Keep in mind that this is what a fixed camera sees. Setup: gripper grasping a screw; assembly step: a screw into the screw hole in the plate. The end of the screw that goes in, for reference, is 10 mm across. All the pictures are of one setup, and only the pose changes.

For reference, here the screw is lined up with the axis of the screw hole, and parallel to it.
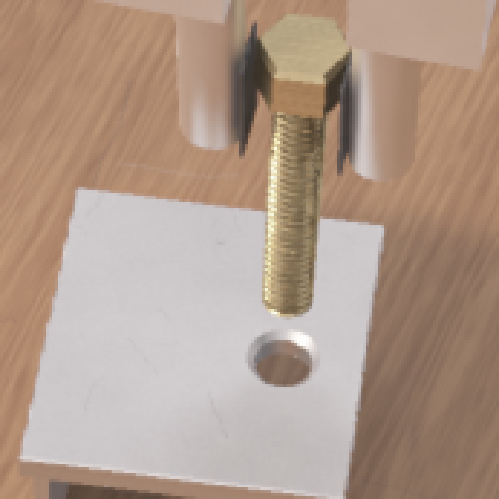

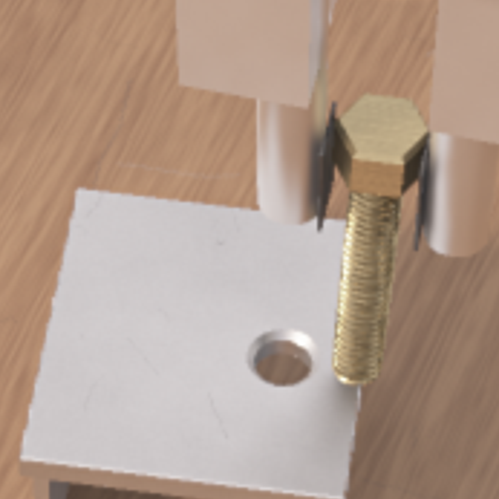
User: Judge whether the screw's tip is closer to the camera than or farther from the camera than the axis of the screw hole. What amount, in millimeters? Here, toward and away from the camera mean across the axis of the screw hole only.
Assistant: Closer, 3 mm
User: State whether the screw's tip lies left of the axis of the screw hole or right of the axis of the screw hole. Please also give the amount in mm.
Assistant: Right, 14 mm
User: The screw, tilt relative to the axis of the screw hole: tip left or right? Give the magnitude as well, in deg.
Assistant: 0 degrees
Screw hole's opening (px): (283, 358)

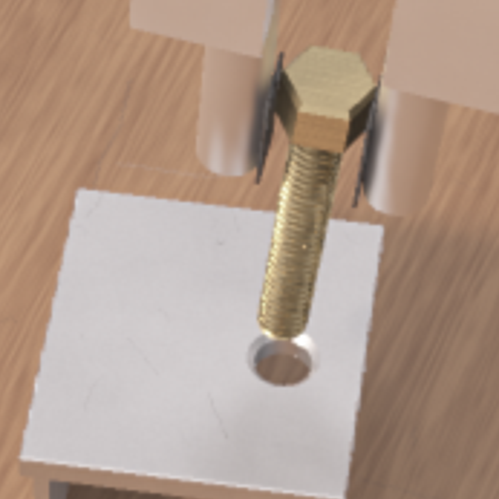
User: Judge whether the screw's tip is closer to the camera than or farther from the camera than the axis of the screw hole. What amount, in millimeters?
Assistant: Closer, 3 mm
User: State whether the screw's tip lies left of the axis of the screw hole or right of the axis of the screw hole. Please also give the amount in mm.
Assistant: Left, 1 mm
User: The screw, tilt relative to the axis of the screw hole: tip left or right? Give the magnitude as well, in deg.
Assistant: Left, 5 degrees
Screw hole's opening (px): (283, 358)

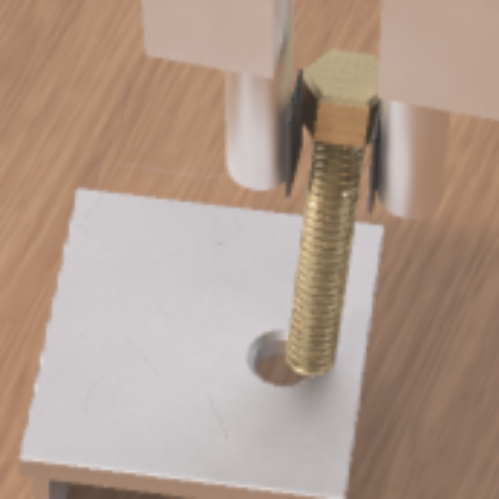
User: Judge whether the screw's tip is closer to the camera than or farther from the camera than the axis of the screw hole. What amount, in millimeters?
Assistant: Closer, 1 mm
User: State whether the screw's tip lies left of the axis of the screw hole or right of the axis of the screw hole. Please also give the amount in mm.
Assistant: Right, 5 mm
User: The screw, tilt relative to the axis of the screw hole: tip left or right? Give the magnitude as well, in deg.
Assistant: Left, 2 degrees
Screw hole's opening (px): (283, 358)

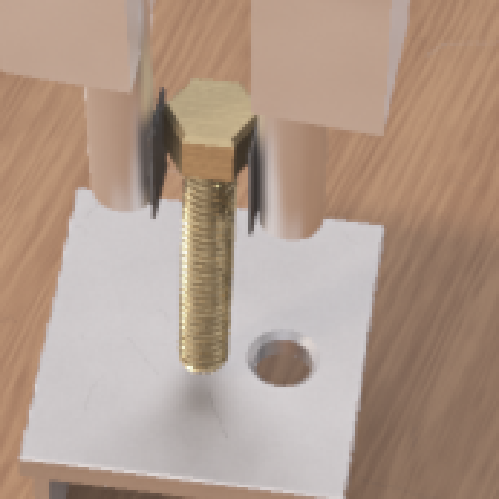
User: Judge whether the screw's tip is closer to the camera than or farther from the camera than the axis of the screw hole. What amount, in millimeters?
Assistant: Closer, 5 mm
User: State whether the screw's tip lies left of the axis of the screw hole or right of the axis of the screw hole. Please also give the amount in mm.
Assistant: Left, 15 mm
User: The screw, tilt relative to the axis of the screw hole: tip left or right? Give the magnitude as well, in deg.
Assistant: 0 degrees
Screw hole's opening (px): (283, 358)
